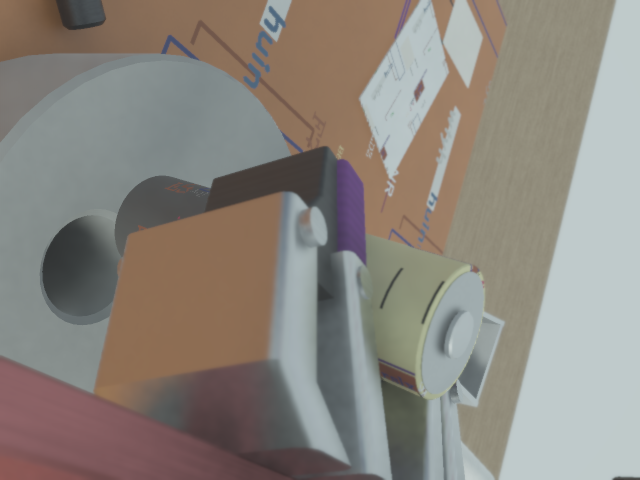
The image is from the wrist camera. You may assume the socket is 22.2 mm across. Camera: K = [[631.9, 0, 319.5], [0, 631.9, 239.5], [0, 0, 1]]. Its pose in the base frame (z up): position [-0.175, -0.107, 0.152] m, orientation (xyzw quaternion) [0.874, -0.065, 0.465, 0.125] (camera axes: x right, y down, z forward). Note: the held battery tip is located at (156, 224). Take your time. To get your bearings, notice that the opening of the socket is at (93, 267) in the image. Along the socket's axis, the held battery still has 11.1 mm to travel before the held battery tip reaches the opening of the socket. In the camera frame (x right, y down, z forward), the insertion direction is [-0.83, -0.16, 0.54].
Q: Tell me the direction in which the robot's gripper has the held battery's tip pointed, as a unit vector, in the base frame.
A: [0.08, 0.07, -0.99]
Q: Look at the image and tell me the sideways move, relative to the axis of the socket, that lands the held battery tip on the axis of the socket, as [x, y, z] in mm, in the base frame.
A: [-8.4, -9.5, 0.0]
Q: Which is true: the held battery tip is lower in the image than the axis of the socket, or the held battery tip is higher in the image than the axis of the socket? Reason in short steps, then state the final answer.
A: Tip at (156, 224), socket at (93, 267)
Gap along the axis ≈ 11.1 mm
Pushed straight in, it lands at (121, 216)
Its miss has a component of 55.9 px toward the top of the picture
Scale that way ≈ 4.61 px/mm
Offset = 55.9 / 4.61 = 12.1 mm
So: higher
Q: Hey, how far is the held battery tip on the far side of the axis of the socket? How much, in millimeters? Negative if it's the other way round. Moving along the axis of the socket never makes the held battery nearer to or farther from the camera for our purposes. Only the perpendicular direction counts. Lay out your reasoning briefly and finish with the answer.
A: Tip at (156, 224), socket at (93, 267)
Gap along the axis ≈ 11.1 mm
Pushed straight in, it lands at (121, 216)
Its miss has a component of 13.5 px to the far side
Scale that way ≈ 3.72 px/mm
Offset = 13.5 / 3.72 = 3.6 mm
So: 3.6
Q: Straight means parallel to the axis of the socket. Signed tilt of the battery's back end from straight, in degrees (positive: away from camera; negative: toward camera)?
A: -2°
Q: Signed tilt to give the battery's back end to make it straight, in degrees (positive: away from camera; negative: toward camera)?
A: +2°
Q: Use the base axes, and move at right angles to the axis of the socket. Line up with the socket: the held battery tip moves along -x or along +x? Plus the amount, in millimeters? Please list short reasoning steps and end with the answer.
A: Move toward the bottom of the picture ≈ 12.1 mm, along [-0.42, -0.91, 0.00]
Move to the far side ≈ -3.6 mm, along [0.91, -0.42, 0.00]
x: 12.1 × -0.42 + -3.6 × 0.91 = -8.4 mm
So: 8.4 mm -x
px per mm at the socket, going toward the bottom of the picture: 4.7
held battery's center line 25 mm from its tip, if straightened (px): (247, 243)
